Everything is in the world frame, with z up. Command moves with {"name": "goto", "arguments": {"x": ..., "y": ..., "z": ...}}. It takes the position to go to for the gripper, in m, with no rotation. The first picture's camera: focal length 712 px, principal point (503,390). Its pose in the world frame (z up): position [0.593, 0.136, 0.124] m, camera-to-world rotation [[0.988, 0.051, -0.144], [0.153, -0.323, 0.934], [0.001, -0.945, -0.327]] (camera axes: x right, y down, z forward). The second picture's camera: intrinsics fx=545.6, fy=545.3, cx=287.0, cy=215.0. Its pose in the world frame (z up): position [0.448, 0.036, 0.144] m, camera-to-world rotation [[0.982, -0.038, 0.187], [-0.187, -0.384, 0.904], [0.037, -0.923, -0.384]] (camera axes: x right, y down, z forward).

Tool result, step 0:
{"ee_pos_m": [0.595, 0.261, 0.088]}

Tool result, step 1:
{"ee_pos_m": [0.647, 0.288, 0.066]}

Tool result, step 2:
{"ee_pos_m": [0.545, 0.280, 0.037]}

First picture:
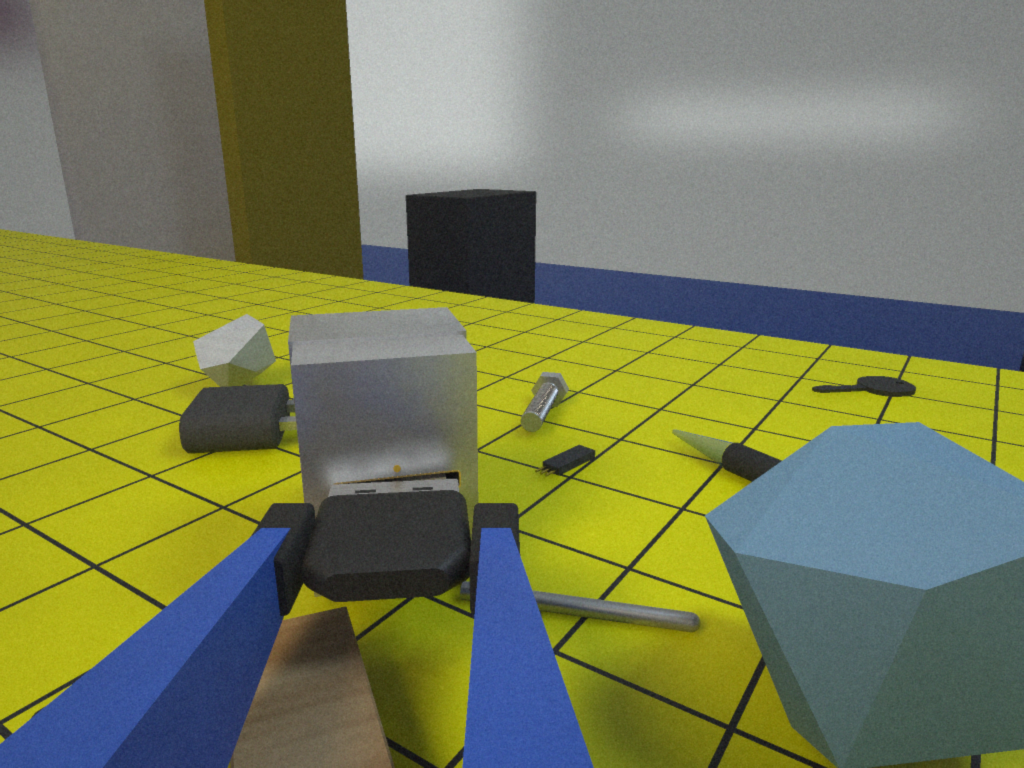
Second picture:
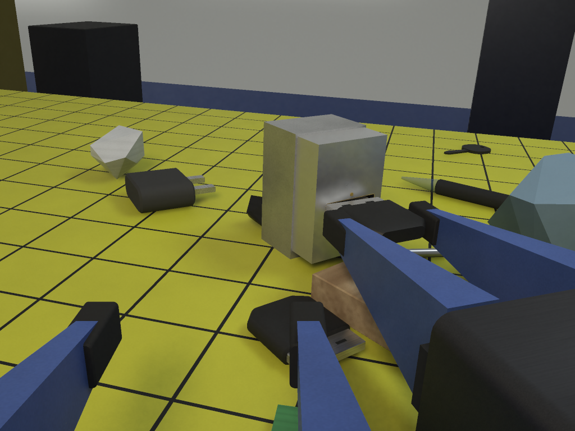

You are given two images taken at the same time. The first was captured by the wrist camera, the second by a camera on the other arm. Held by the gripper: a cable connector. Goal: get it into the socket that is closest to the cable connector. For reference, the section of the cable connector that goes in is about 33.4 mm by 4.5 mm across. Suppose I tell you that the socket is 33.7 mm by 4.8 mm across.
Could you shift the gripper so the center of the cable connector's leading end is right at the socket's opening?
{"name": "goto", "arguments": {"x": 0.545, "y": 0.283, "z": 0.037}}

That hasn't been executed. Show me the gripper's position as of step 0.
[0.595, 0.261, 0.088]
